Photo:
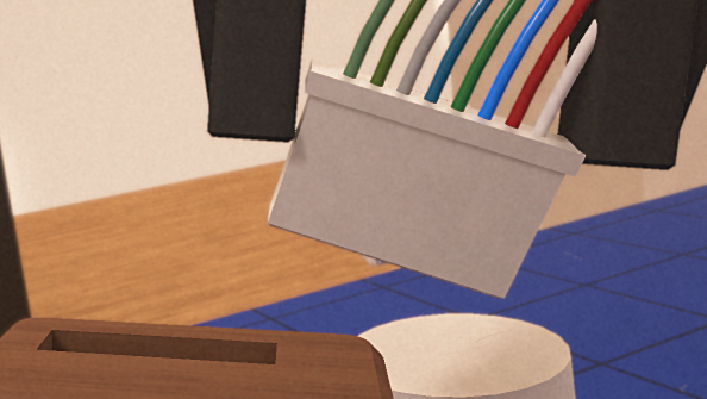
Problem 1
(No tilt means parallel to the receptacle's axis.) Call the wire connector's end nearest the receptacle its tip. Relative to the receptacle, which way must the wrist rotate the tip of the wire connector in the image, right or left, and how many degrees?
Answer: Right, 16.1 degrees
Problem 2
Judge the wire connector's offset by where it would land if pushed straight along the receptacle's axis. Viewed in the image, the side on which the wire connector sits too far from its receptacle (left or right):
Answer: Right
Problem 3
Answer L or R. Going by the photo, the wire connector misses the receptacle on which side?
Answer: R
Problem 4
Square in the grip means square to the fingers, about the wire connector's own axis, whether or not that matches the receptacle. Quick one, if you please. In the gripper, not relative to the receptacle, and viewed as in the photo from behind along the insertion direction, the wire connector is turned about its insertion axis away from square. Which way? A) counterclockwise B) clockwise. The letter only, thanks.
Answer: B
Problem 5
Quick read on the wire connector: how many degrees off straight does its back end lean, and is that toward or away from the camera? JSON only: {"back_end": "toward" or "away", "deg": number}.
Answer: {"back_end": "toward", "deg": 9.4}
